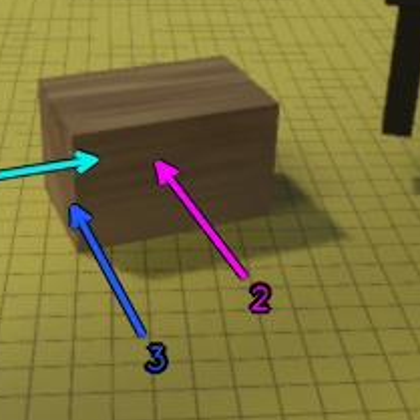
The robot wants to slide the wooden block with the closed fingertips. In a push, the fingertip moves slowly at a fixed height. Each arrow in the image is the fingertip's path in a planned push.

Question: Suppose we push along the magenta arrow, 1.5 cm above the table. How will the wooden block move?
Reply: It slides along with almost no turn.
